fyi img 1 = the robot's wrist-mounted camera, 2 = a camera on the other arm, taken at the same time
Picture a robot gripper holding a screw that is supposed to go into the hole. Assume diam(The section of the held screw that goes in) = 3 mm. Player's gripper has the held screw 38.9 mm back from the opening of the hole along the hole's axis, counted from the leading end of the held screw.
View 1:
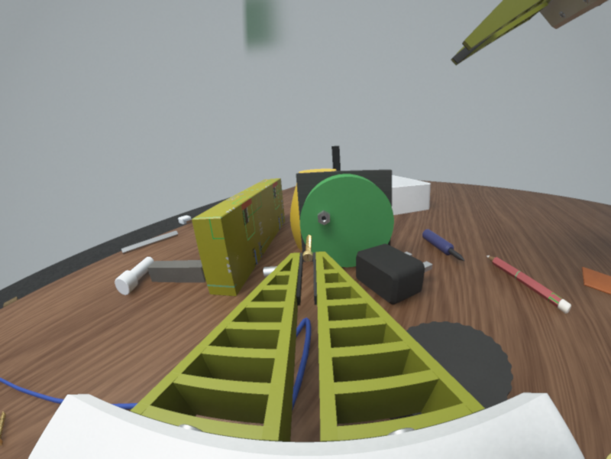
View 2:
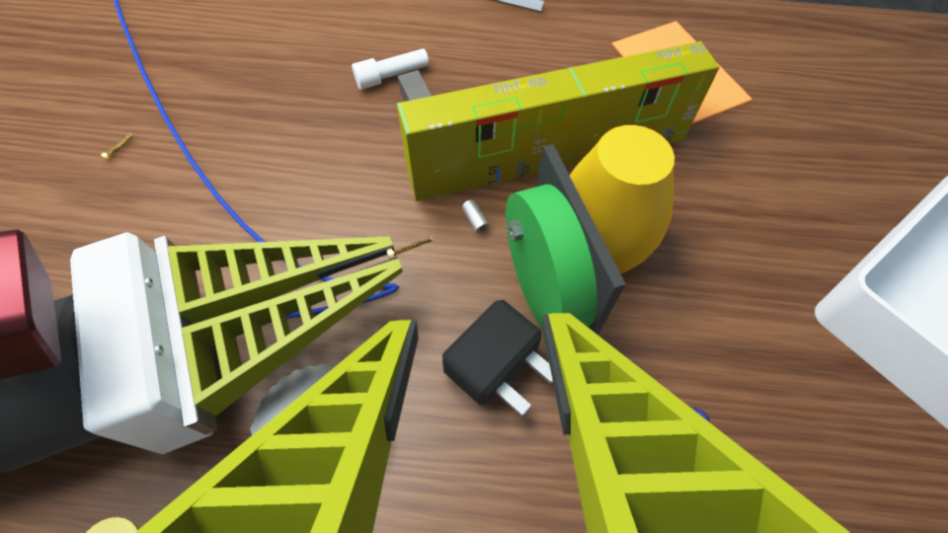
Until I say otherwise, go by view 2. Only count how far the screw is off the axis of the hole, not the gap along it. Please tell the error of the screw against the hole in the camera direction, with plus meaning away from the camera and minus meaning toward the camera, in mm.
+4 mm
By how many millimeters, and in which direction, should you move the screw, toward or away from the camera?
4 mm toward the camera
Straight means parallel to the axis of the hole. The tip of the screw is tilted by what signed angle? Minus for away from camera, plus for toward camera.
+6°
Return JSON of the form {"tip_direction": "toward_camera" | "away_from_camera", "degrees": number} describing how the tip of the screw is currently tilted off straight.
{"tip_direction": "toward_camera", "degrees": 6}
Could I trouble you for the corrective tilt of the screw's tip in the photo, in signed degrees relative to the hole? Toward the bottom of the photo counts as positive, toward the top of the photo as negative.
+6°
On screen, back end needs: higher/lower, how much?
Higher, 6°
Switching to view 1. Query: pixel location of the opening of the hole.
[323, 218]
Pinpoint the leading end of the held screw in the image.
[309, 237]
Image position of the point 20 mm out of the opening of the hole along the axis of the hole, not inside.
[323, 227]
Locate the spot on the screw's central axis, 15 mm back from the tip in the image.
[308, 250]
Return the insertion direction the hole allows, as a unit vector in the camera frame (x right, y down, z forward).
[0.09, -0.33, 0.94]
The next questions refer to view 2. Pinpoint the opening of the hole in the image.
[511, 231]
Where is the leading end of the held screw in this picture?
[431, 238]
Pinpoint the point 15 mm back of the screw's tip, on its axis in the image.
[403, 249]
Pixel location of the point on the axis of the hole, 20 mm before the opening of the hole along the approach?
[473, 242]
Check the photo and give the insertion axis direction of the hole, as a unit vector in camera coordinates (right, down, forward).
[0.95, -0.27, 0.16]
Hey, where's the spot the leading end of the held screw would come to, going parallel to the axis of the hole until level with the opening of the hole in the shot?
[505, 218]
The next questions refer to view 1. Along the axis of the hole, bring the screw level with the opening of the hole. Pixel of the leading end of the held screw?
[313, 218]
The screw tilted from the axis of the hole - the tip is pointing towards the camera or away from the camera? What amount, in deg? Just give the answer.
7° towards
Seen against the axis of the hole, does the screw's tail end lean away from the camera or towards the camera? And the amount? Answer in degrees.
7° away
